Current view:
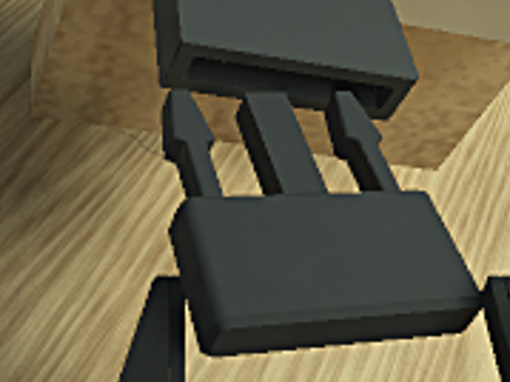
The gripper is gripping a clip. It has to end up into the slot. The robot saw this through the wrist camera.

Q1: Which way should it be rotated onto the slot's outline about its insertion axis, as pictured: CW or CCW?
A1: CW
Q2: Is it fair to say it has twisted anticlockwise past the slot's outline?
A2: Yes
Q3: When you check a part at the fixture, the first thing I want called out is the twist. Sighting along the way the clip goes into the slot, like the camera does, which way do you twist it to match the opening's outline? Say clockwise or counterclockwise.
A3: clockwise
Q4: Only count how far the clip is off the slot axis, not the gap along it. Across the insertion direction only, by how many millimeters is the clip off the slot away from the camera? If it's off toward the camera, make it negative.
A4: -3.3 mm
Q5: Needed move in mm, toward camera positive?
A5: -3.3 mm
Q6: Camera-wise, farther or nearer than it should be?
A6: Nearer
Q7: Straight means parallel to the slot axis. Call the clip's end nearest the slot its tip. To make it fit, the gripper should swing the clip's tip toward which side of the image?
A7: Right
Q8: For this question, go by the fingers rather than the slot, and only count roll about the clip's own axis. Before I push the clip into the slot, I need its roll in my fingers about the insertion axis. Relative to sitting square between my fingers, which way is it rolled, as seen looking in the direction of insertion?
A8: Clockwise
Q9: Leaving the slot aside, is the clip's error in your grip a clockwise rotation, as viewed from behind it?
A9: Yes
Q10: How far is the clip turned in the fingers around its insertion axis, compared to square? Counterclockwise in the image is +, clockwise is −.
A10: -16°
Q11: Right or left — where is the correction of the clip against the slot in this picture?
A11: Right
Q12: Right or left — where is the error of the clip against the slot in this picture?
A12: Left
